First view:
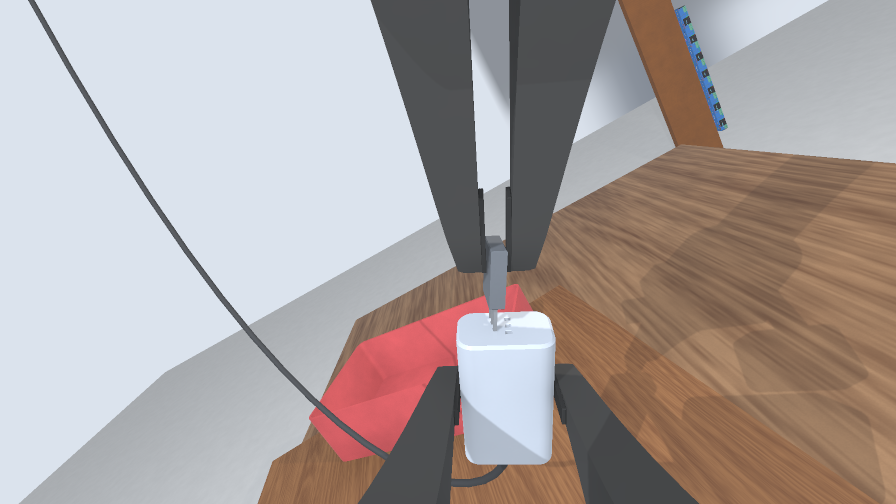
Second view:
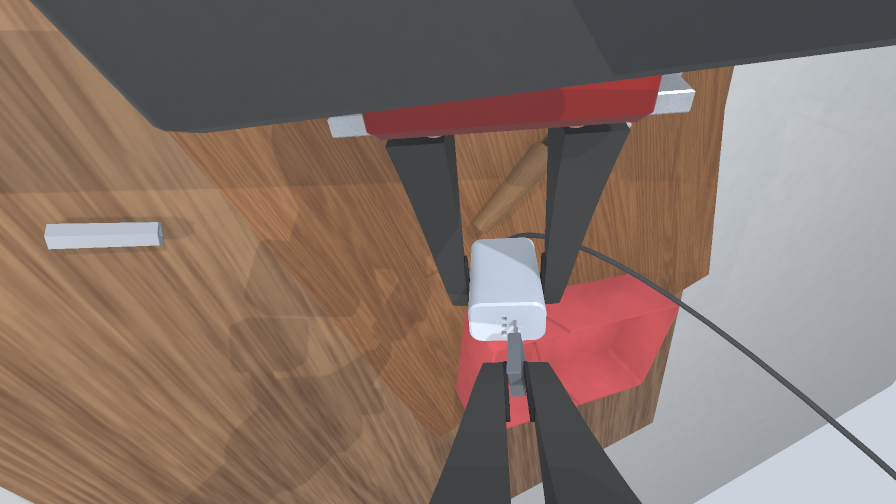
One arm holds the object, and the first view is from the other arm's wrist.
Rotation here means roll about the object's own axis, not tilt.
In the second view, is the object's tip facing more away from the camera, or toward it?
Away

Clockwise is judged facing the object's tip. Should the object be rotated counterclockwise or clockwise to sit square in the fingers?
Counterclockwise

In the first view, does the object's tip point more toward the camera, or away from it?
Away
